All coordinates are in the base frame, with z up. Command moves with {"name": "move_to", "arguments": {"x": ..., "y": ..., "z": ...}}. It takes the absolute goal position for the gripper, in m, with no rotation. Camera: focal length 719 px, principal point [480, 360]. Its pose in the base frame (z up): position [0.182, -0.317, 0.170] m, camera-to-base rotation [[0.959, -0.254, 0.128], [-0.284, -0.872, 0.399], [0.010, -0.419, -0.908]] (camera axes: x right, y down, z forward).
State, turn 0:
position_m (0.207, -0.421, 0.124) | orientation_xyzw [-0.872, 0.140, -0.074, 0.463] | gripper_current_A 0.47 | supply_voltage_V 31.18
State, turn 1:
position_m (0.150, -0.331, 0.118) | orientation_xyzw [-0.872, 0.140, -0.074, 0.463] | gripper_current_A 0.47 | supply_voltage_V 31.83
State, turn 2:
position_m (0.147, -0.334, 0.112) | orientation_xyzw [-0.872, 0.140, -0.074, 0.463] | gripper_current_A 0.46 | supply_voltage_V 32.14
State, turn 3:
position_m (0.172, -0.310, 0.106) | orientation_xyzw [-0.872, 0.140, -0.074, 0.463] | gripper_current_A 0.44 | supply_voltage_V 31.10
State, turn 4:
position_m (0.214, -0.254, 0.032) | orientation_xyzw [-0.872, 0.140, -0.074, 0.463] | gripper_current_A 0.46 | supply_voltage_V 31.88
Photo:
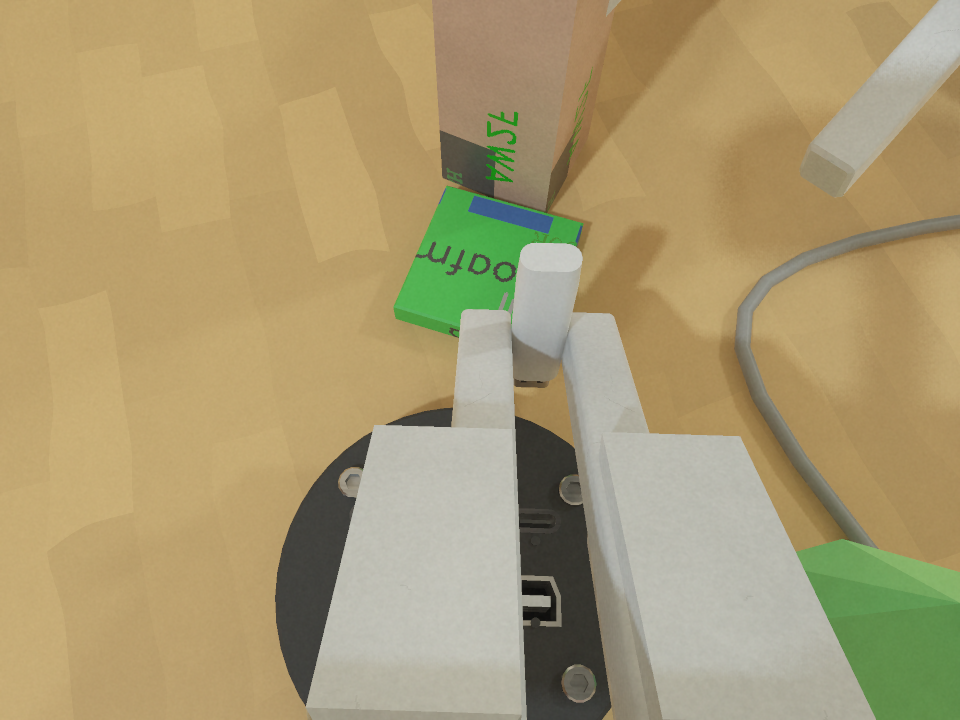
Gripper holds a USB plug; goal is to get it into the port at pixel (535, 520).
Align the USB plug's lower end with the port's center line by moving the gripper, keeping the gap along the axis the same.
{"name": "move_to", "arguments": {"x": 0.205, "y": -0.284, "z": 0.032}}
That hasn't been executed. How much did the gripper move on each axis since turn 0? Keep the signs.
(0.007, 0.167, -0.092)
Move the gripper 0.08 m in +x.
{"name": "move_to", "arguments": {"x": 0.294, "y": -0.254, "z": 0.032}}
